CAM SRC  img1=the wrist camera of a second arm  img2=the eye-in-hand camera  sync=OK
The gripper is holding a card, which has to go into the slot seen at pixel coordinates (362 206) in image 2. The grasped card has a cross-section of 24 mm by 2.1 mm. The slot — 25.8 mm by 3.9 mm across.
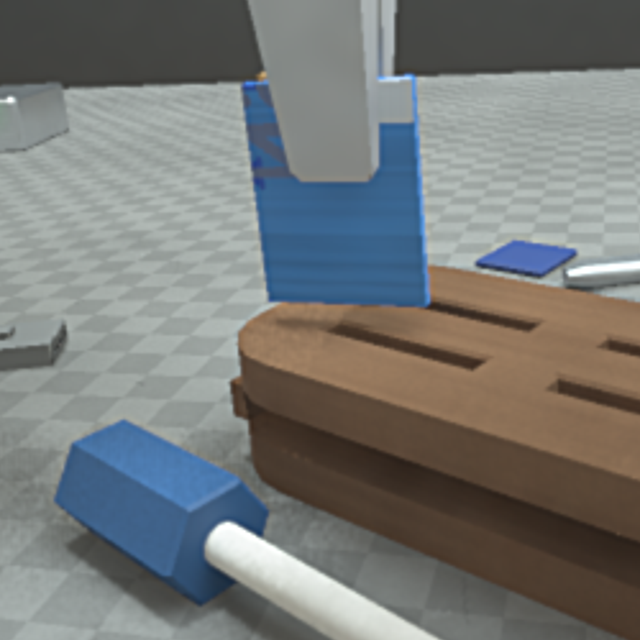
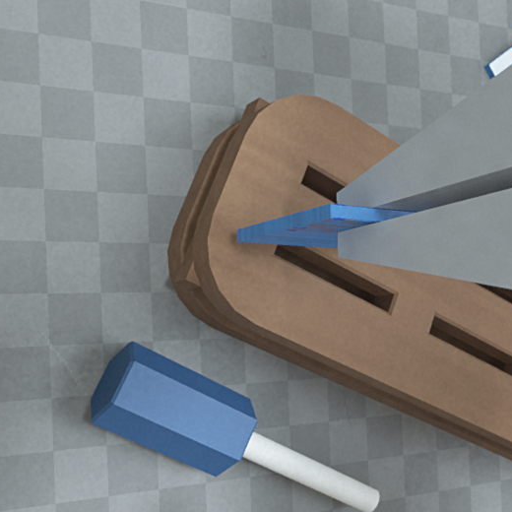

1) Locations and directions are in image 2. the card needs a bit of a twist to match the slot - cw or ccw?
cw
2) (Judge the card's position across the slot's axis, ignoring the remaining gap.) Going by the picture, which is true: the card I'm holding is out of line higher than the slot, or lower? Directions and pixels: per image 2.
lower
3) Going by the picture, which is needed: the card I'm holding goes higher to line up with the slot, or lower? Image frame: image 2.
higher
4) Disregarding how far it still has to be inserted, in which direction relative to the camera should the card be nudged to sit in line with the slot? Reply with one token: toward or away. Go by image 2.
away
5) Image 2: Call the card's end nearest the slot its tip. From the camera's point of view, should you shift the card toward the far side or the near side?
The far side
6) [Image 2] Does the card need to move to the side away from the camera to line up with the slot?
Yes
